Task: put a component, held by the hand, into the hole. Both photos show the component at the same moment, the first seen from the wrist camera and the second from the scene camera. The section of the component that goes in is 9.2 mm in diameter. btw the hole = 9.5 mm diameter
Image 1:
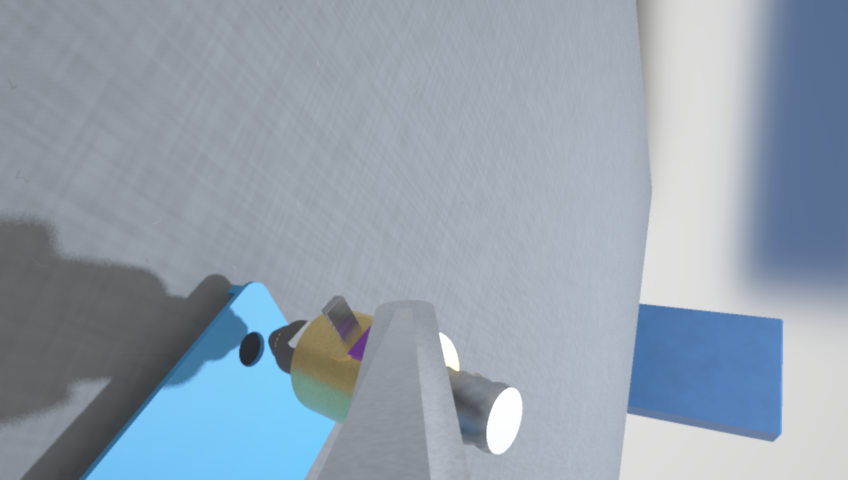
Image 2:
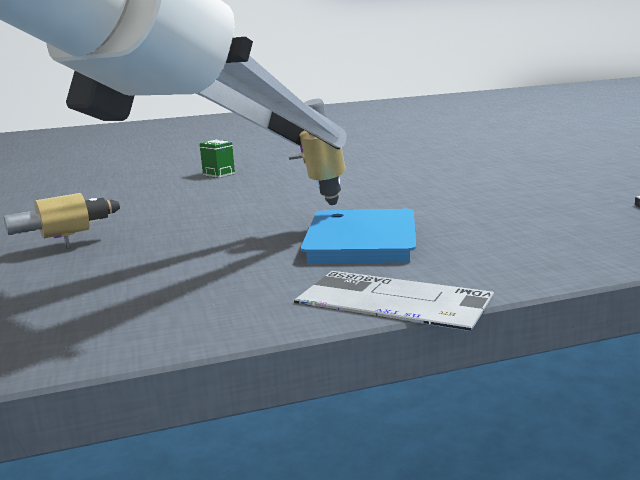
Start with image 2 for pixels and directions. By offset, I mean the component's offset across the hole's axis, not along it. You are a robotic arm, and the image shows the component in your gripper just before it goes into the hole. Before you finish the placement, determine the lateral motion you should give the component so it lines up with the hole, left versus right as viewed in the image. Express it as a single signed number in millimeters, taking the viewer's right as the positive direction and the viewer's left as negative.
+2.0 mm
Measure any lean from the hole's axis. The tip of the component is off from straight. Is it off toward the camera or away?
away
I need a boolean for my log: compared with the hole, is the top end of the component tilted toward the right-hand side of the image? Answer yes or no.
no
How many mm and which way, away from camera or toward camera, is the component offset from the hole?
3.2 mm away from the camera.
